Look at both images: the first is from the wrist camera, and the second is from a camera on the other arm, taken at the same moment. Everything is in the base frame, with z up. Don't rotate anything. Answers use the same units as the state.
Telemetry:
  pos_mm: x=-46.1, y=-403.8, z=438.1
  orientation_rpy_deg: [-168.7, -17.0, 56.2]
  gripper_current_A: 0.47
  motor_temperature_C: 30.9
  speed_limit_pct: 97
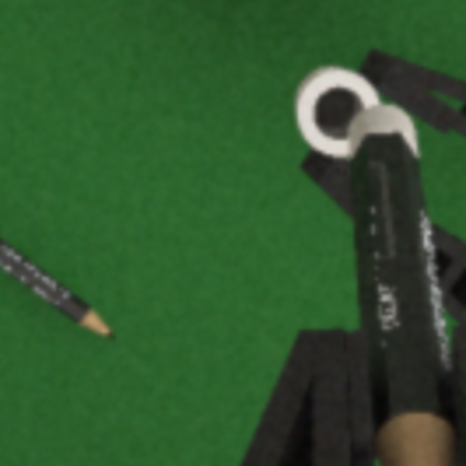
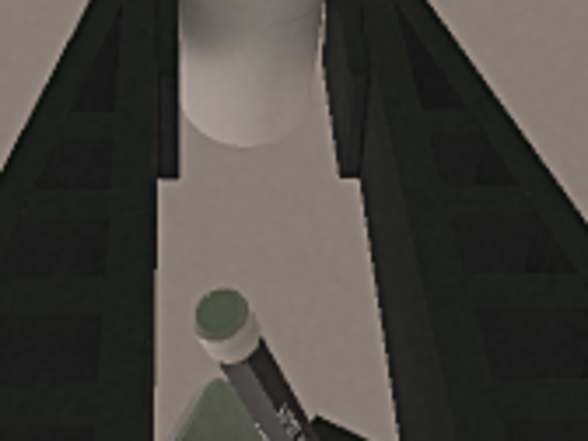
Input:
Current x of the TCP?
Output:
-46.1 mm
